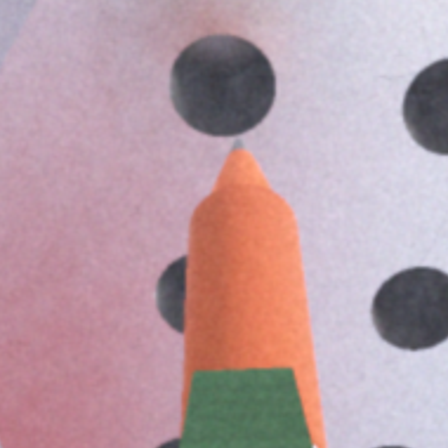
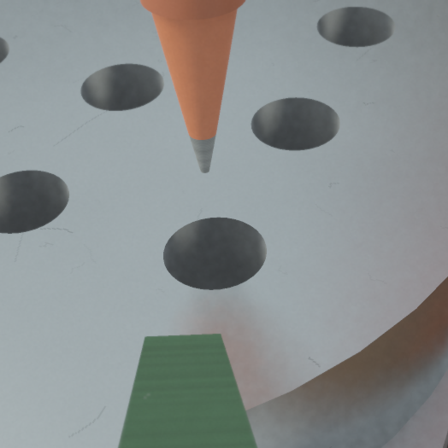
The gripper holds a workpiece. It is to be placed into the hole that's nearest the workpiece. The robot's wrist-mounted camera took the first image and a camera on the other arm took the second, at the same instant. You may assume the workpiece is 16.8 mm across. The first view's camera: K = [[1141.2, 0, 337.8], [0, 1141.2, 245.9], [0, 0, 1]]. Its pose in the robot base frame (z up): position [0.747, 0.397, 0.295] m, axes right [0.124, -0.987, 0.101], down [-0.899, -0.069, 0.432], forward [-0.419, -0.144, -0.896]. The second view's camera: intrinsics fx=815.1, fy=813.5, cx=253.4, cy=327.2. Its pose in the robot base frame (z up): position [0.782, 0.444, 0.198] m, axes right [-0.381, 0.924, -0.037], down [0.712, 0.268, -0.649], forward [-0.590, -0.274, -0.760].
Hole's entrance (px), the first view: x=222, y=86
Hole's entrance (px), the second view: x=214, y=252
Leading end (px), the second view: x=204, y=170
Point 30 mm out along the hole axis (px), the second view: x=201, y=122
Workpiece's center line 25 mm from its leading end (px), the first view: x=242, y=208
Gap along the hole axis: 15.1 mm
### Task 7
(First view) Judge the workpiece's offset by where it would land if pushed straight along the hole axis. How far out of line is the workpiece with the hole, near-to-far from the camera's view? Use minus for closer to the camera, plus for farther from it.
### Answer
+5.7 mm
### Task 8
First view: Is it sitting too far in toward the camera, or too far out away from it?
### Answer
Too far out away from it
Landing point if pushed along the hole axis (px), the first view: x=237, y=115
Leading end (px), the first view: x=239, y=142
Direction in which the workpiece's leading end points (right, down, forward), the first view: [-0.09, -0.50, 0.86]
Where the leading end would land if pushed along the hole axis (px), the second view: x=211, y=230
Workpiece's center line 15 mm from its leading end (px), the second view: x=200, y=97
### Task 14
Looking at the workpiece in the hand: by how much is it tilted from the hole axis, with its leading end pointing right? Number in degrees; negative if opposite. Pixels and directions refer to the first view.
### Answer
0.4
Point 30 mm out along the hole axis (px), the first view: x=224, y=142
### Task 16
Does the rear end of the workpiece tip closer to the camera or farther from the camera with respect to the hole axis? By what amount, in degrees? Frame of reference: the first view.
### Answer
4.3° farther
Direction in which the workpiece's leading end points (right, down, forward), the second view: [0.01, 0.70, 0.71]
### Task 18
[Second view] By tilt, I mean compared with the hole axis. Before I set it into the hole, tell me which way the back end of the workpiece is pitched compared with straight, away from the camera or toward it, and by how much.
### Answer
Away from the camera by 3.9°
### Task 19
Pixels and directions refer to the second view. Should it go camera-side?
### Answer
Yes.
